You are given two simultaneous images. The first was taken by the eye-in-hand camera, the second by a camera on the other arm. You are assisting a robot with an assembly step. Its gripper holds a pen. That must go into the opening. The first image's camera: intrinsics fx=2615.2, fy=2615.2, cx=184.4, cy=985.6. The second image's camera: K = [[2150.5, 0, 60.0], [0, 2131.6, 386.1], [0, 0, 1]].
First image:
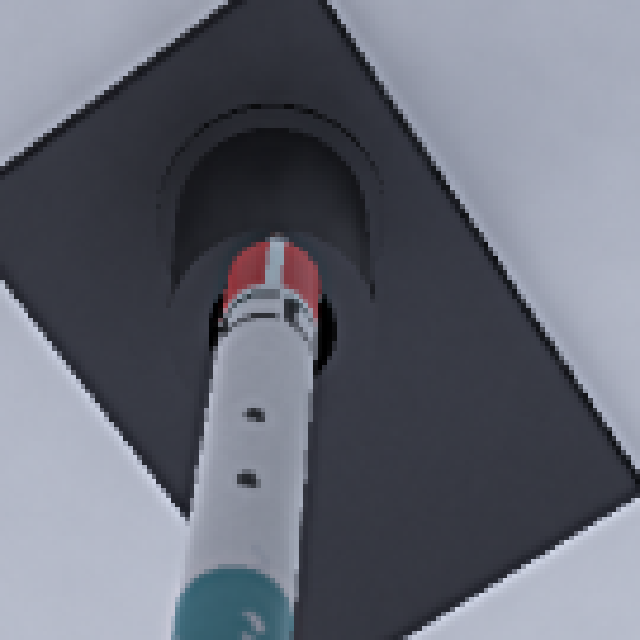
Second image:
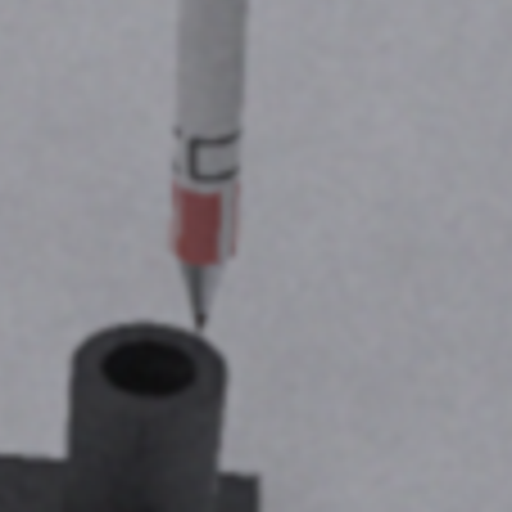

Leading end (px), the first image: (279, 236)
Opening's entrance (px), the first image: (272, 332)
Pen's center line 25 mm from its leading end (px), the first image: (267, 340)
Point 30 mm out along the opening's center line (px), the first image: (273, 462)
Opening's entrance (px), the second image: (149, 368)
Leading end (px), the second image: (200, 329)
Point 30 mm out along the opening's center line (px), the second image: (165, 164)
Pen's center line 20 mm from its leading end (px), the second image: (205, 195)
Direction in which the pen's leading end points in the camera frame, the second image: [0.01, 0.80, 0.60]
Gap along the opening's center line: 1.1 mm
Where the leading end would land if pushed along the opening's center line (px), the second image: (199, 337)
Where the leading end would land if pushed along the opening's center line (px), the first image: (279, 232)
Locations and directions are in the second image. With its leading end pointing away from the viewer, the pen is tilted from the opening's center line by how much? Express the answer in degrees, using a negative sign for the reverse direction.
-1
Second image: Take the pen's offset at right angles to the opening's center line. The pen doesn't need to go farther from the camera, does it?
No, it doesn't.
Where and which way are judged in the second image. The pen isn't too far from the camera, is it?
Yes, it is.
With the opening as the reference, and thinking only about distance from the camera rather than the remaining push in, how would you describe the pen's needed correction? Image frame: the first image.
Further from the camera
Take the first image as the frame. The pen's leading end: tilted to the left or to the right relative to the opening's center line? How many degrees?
3 degrees right
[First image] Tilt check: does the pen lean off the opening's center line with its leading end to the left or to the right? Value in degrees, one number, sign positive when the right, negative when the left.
3
